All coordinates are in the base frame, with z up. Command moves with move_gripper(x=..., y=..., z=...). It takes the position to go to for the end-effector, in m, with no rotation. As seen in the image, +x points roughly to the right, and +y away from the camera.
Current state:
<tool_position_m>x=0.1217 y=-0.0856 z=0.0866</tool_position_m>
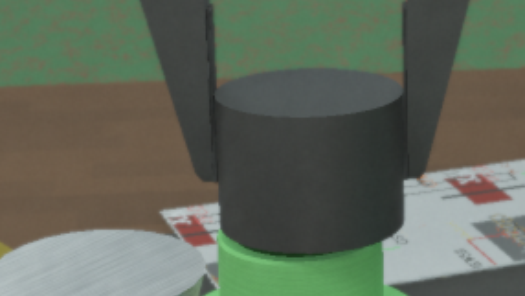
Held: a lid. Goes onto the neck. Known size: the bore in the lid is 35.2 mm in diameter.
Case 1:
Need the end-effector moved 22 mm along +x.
move_gripper(x=0.1437, y=-0.0856, z=0.0866)
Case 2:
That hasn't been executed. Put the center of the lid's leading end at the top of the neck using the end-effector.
move_gripper(x=0.1191, y=-0.0860, z=0.0850)
